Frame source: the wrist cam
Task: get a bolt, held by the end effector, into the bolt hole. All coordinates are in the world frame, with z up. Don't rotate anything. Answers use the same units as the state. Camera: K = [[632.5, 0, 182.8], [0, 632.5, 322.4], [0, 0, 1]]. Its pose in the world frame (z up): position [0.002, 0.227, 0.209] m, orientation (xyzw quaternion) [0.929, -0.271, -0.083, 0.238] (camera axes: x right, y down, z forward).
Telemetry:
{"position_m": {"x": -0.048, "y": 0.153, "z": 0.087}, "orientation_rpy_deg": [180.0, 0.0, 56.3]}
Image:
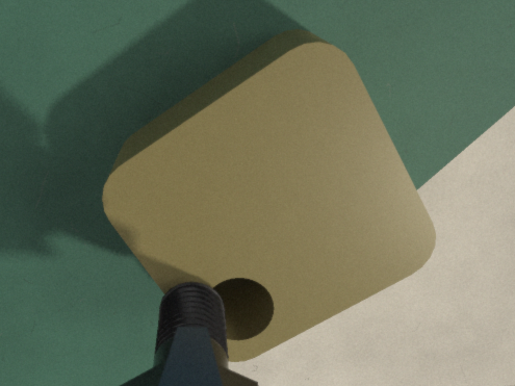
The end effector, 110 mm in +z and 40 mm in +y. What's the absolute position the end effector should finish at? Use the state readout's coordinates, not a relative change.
{"x": -0.048, "y": 0.193, "z": 0.197}
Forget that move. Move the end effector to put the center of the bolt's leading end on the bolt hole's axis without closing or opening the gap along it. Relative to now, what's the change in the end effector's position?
{"x": 0.011, "y": -0.008, "z": 0.000}
